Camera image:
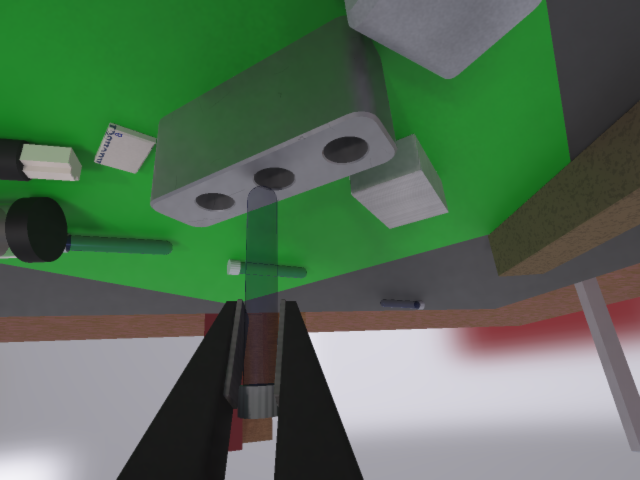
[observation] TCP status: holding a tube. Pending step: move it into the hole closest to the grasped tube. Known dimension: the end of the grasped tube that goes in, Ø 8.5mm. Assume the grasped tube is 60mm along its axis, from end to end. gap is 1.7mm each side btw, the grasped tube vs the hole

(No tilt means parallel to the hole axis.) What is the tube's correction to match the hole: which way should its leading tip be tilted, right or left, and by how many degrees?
Left, 2 degrees

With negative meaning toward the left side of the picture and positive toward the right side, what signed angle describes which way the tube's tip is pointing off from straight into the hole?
+2°

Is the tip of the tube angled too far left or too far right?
Too far right

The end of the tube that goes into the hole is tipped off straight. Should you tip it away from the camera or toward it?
away

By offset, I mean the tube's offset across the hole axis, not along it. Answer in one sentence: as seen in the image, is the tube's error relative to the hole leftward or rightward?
Its error is leftward.

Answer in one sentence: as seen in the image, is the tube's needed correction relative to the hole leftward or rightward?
Its needed correction is rightward.
